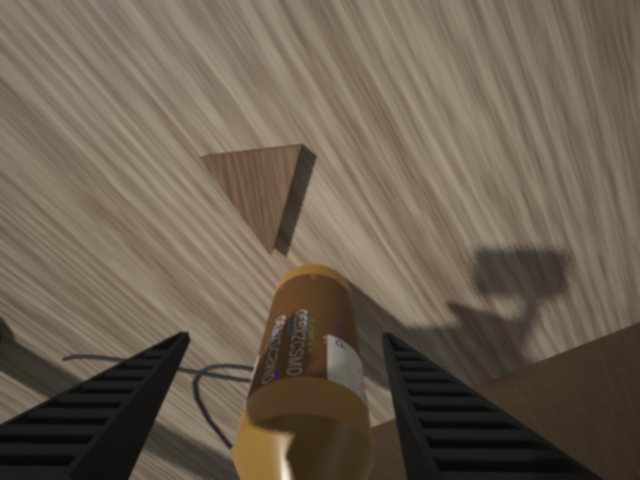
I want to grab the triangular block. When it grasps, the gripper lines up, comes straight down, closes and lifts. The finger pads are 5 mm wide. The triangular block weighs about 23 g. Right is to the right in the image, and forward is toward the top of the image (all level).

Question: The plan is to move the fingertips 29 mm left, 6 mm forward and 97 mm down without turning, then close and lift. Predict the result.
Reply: A finger catches its edge, and pushes it aside.
